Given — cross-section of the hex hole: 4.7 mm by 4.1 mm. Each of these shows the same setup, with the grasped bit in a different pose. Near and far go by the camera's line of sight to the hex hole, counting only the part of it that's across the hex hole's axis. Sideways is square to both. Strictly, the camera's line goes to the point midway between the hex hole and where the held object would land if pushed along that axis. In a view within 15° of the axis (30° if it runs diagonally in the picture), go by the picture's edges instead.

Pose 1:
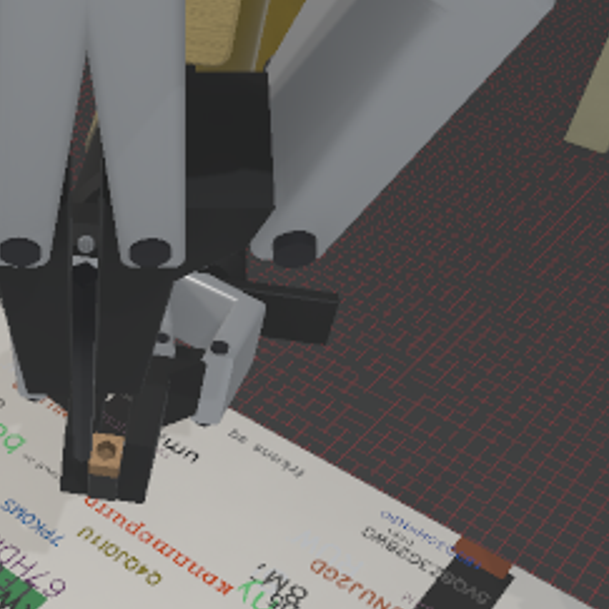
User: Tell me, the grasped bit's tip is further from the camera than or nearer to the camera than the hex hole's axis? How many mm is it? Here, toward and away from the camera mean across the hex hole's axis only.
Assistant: Nearer, 2.8 mm
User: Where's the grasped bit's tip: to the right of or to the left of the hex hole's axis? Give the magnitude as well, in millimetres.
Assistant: Left, 4.8 mm

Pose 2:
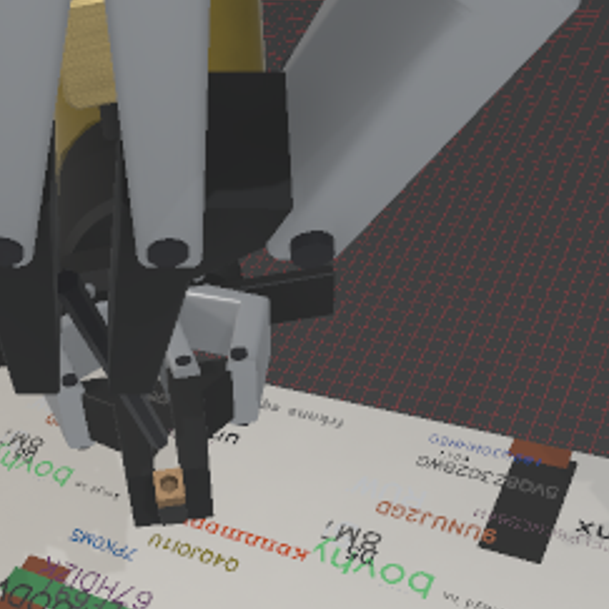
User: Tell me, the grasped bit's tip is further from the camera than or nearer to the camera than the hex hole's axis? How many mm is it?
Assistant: Further, 1.1 mm
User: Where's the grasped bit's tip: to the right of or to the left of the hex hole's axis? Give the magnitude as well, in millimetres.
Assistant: Left, 0.7 mm

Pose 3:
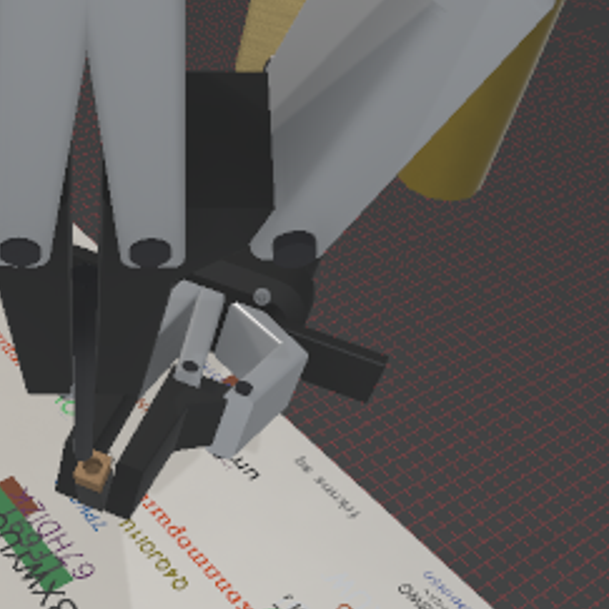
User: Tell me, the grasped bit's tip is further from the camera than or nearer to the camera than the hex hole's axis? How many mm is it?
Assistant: Nearer, 2.9 mm
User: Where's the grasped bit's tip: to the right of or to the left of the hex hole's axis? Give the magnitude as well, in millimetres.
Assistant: Left, 1.7 mm

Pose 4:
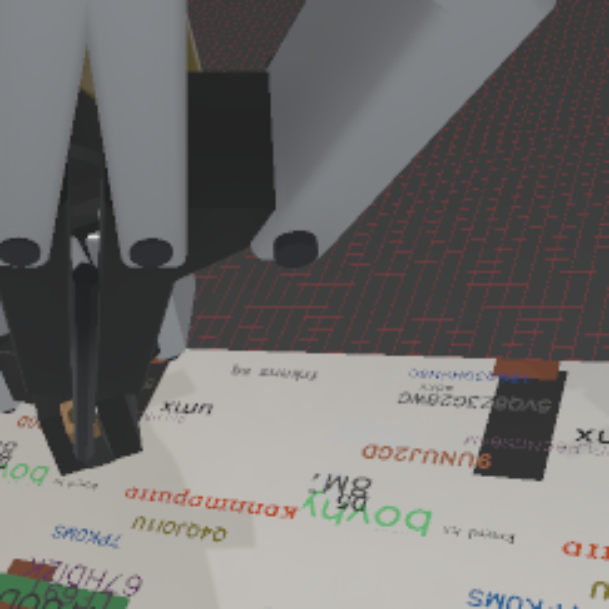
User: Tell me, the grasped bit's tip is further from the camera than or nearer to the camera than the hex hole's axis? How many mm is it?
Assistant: Nearer, 9.8 mm

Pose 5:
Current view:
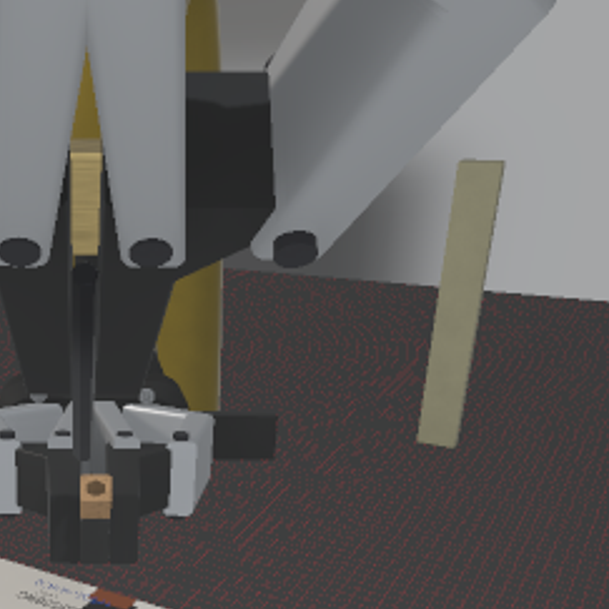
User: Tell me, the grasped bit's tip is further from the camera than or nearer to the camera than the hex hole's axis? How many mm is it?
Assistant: Further, 1.2 mm
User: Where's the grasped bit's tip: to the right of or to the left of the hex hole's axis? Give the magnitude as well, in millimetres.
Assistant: Left, 2.9 mm

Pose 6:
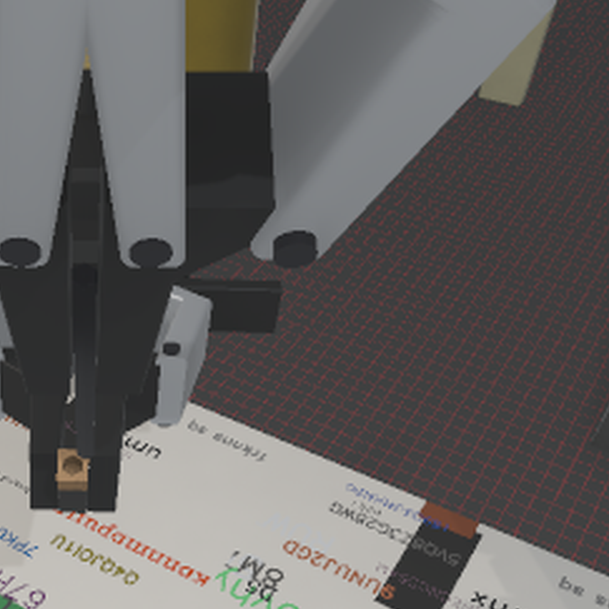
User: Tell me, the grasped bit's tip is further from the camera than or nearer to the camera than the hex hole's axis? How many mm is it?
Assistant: Further, 0.5 mm
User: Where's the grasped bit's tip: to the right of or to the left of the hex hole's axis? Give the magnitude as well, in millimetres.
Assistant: Right, 2.6 mm

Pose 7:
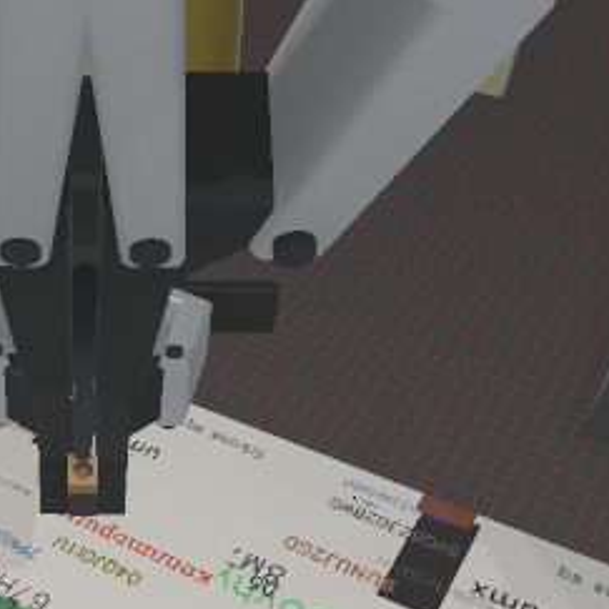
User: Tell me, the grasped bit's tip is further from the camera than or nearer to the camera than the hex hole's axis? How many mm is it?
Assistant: 0.0 mm
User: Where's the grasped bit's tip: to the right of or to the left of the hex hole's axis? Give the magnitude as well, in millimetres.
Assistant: 0.0 mm

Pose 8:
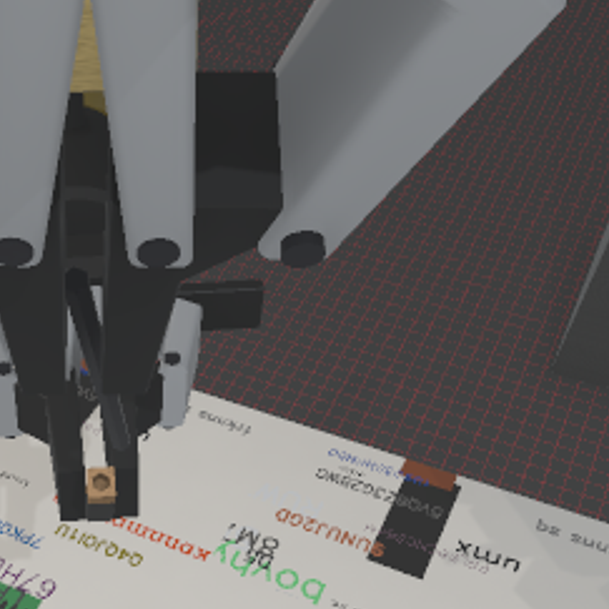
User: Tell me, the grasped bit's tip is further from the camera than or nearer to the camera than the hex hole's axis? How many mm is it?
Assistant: Further, 0.6 mm
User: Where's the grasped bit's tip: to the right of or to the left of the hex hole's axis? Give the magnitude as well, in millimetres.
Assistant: Right, 3.4 mm
